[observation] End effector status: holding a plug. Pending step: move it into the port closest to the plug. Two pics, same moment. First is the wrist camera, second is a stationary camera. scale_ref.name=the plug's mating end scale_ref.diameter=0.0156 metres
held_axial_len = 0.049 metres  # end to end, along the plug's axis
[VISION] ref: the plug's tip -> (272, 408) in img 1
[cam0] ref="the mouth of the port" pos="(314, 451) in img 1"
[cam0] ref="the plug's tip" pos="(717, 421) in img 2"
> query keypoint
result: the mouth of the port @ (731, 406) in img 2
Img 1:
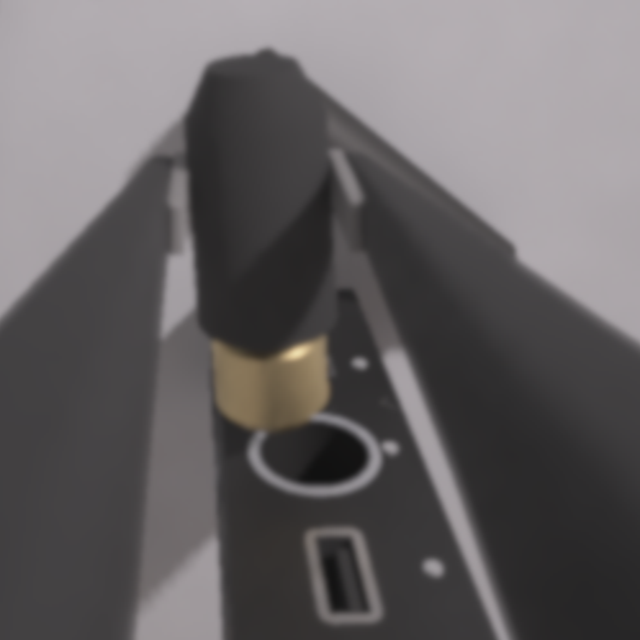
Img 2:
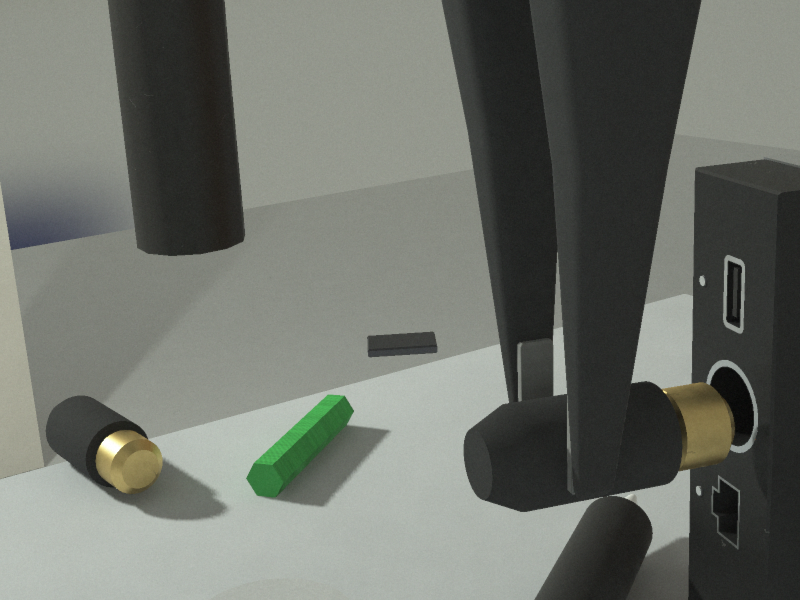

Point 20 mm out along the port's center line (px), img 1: (313, 314)
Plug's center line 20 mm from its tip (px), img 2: (624, 437)
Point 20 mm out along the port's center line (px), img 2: (639, 423)
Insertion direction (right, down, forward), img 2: [0.95, -0.14, 0.27]
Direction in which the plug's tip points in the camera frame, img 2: [0.94, -0.12, 0.32]
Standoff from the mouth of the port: 6.7 mm
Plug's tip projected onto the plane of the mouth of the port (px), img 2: (748, 415)
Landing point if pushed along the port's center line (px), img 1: (273, 453)

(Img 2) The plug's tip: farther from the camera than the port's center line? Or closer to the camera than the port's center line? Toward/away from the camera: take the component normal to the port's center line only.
Closer

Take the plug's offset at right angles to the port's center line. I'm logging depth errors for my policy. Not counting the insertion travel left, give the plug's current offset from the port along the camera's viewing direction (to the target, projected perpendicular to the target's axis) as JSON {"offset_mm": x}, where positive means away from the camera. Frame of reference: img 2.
{"offset_mm": -5.3}

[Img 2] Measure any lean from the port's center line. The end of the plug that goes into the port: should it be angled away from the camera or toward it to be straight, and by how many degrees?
Toward the camera, 3°

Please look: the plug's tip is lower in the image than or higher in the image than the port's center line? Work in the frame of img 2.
Lower

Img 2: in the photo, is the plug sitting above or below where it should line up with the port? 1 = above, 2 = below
2

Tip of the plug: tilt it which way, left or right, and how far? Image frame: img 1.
3° to the left

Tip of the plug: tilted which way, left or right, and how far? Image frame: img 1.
3° to the right

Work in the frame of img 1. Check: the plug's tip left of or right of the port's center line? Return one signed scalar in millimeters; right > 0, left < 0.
-5.8

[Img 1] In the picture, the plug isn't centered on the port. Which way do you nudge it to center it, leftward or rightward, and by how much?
Rightward, 5.8 mm
